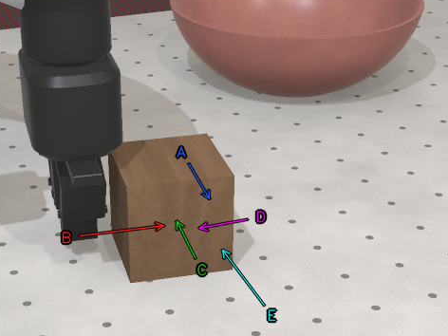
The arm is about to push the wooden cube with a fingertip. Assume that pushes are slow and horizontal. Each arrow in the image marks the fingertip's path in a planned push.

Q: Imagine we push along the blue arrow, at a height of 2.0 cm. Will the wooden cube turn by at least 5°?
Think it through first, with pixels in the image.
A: The push goes from [188, 163] to [209, 198].
In the image, it goes mostly down.
The center of mass is at [169, 206]. Projected to the push's height, it's at [169, 219].
The push's line passes right of the center of mass.
Pushing down, right of the center of mass, turns it clockwise.
Answer: Yes.
